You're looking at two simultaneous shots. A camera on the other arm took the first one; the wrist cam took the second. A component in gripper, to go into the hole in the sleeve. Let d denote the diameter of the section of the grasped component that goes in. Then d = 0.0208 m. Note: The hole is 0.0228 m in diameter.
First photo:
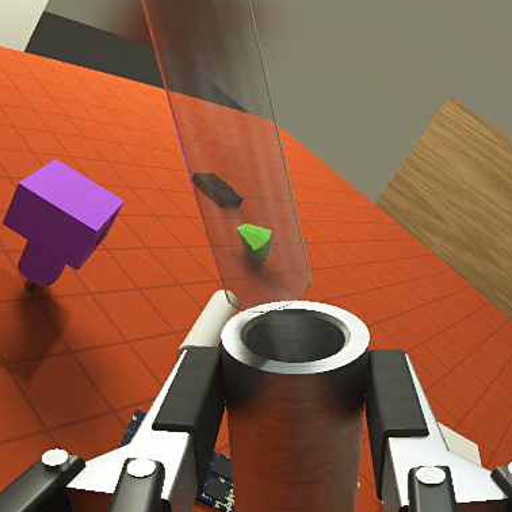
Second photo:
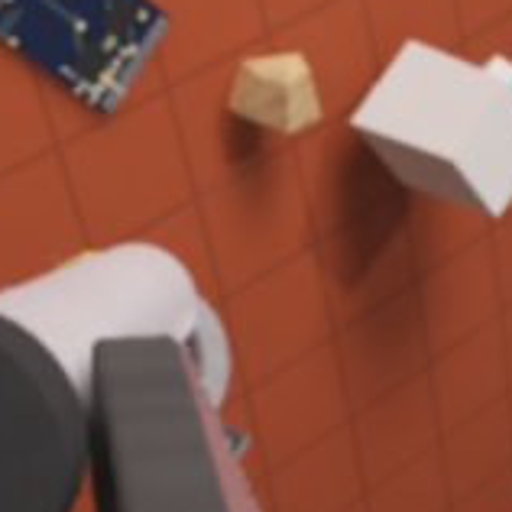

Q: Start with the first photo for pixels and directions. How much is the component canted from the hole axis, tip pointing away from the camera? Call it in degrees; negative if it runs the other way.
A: 8

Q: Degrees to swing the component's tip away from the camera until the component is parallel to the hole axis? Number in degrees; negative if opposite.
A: -8

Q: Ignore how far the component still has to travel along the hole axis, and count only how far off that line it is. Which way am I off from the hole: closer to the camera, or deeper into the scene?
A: Deeper into the scene.

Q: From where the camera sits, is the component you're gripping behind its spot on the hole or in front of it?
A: Behind

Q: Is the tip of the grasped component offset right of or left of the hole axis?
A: left

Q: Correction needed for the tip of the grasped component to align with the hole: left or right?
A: right

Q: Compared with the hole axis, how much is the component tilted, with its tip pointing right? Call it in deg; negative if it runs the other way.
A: 12

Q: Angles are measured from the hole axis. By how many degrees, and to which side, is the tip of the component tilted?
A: 12° to the right
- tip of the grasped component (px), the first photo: (269, 289)
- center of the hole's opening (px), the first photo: (295, 333)
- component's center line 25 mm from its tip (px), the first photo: (244, 194)
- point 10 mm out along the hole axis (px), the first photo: (295, 294)
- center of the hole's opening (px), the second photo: (133, 366)
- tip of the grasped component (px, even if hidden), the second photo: (135, 304)
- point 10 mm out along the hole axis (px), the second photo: (140, 374)
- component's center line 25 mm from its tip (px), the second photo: (112, 322)
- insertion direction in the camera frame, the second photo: [0.02, 0.09, 1.00]
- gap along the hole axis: 6.5 mm
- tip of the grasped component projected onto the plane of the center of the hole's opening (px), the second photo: (131, 301)
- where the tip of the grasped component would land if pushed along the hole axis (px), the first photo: (269, 313)

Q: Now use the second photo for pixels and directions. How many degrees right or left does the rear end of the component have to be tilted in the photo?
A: 14° right.

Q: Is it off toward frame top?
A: Yes

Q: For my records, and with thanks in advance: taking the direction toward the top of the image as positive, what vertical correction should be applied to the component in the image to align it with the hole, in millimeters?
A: -11.5 mm
